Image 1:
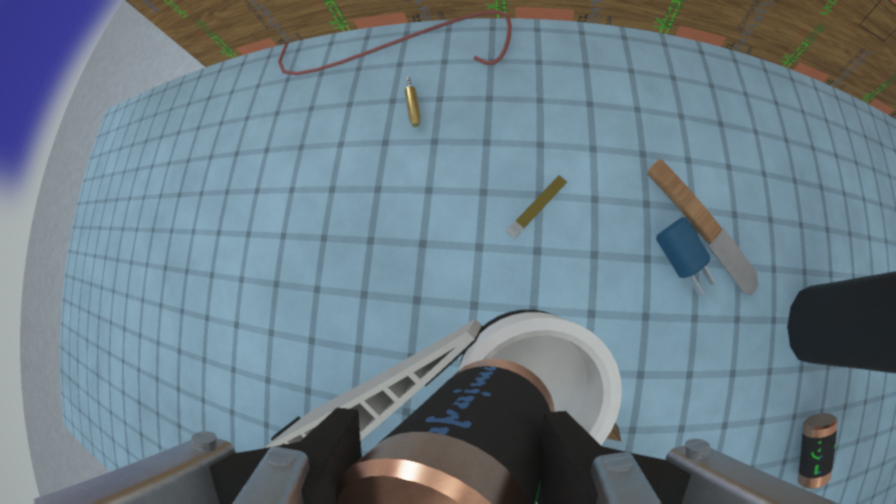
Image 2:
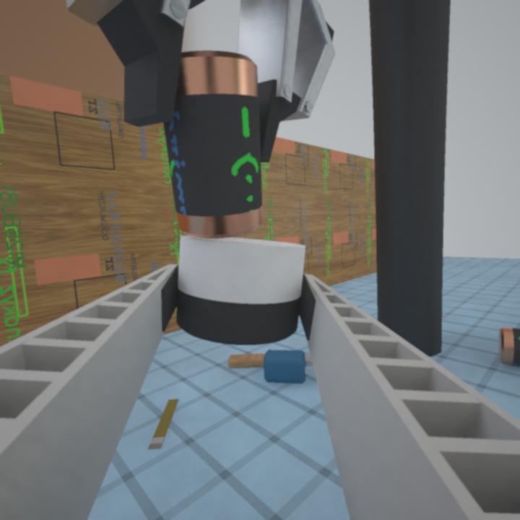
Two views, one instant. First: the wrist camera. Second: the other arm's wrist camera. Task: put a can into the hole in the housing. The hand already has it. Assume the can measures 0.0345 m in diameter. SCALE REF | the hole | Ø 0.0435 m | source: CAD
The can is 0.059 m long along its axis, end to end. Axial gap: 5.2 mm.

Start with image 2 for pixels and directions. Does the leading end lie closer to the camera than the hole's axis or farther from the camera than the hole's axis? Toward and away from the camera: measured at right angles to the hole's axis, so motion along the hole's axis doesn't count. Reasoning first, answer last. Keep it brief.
Image 2: leading end at [221, 227], hole at [243, 240]
Image 1: leading end at [497, 410], hole at [540, 403]
Let g be the gap along the axis, d the offset away from image 2's camera, and s the offset to the right in image 2
s ≈ -10.0 mm
In image 2 it looks 4.7 mm out along the axis: 1.0 g + 0.04 d = 4.7
In image 1 it looks -12.2 mm across the axis (right is positive): 0.95 d + 0.32 s = -12.2
Solving: g = 5.1 mm, d = -9.5 mm
=> Closer
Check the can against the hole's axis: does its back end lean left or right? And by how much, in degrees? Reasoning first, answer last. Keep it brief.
Leading end at [221, 227]
50 mm back along its center line: [209, 90]
If it were straight, that would be at [229, 101]
The difference has a component of 18.6 px left
At about 2.7 px/mm, that's 18.6 / 2.7 = 6.9 mm
Its back end leans asin(6.9 / 50) = 8° that way, so its leading end points right
=> 8 deg left
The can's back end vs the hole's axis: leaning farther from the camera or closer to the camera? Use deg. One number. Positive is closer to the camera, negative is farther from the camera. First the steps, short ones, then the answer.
If it were straight, the can would be seen about 90° from end-on
It's seen about 75° from end-on
Its back end leans 90 - 75 = 15° closer to the camera, so its leading end points farther from the camera
=> 15
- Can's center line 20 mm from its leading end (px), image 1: [479, 443]
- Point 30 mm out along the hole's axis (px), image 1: [560, 443]
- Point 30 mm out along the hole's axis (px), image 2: [248, 172]
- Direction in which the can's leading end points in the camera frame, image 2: [0.04, 0.93, 0.37]
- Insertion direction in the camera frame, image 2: [-0.08, 0.99, 0.10]
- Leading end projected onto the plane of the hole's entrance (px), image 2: [220, 239]
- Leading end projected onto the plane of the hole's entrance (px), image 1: [496, 405]
